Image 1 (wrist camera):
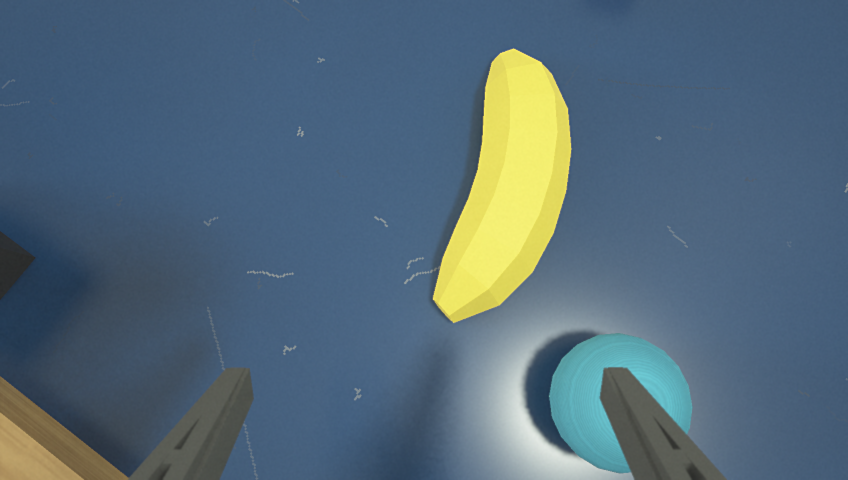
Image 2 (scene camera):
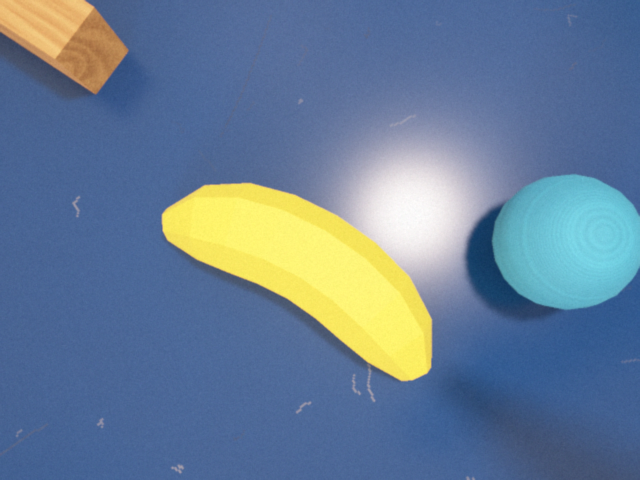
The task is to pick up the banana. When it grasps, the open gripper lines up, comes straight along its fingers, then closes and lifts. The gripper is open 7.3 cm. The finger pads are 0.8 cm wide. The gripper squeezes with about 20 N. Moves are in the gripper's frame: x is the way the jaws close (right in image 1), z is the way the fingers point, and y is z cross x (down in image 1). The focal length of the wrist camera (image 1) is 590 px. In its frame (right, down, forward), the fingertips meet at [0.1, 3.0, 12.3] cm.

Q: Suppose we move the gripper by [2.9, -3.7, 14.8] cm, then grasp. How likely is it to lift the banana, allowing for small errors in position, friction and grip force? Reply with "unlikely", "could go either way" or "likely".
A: likely

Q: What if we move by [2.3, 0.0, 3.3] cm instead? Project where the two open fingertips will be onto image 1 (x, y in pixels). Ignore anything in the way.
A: [372, 305] and [652, 304]
